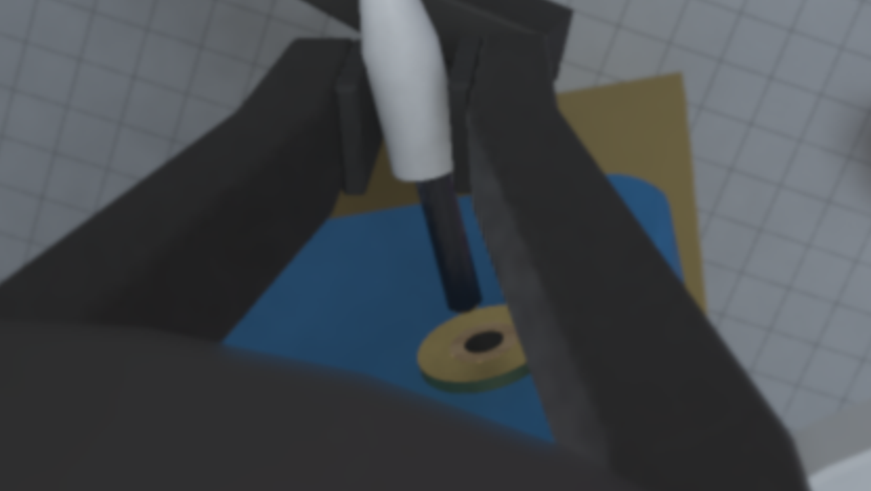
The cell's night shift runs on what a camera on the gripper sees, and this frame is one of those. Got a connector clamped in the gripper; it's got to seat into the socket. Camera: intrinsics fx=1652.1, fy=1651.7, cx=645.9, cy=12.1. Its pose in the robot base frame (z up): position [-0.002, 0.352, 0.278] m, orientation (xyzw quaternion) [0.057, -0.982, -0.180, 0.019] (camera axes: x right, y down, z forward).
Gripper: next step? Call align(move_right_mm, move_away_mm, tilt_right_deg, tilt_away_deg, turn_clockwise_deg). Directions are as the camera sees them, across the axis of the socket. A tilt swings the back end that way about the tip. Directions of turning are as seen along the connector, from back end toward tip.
align(1.0, -0.7, 0, 0, 0)
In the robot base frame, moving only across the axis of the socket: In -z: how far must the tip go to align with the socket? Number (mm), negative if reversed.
-0.5
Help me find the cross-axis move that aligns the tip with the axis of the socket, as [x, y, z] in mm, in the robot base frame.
[-1.0, -0.3, 0.5]
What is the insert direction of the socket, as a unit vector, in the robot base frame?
[-0.29, 0.96, 0.00]
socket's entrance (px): (483, 342)
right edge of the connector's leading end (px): (478, 303)
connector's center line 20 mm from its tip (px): (425, 146)
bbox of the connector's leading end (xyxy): [453, 300, 478, 313]
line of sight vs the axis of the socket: 60°
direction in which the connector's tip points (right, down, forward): [0.18, 0.92, 0.35]
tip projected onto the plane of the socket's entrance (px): (474, 341)
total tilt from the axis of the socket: 0°
